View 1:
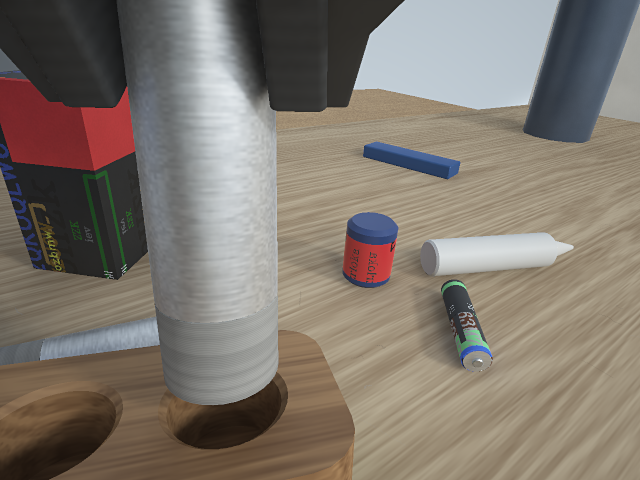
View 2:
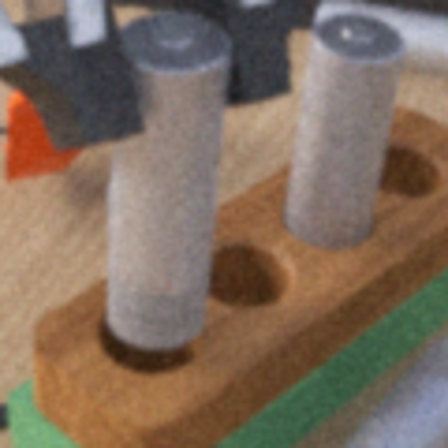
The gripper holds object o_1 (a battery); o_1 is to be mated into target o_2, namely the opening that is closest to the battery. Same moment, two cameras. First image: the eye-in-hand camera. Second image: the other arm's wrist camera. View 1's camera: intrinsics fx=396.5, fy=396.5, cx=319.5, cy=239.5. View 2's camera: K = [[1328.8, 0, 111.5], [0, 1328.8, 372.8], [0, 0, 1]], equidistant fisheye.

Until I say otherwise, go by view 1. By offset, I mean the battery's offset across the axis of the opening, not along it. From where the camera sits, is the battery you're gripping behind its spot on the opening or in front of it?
Behind
